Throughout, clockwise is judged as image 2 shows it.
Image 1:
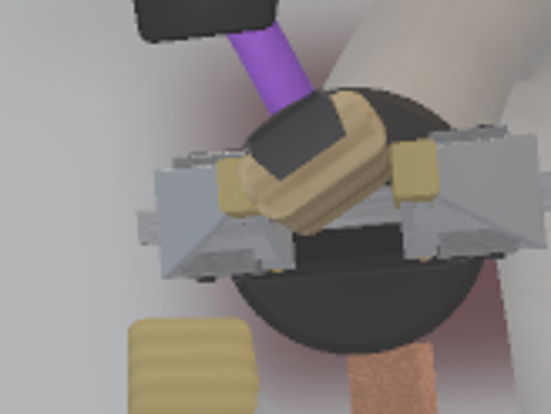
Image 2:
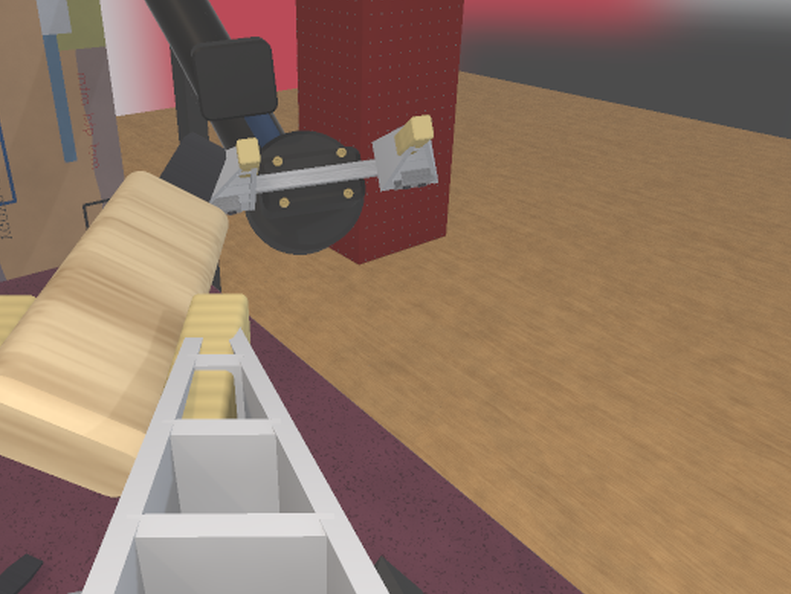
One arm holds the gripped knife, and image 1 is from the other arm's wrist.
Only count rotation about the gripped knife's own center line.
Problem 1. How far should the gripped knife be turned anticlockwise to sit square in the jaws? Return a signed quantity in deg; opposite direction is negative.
30
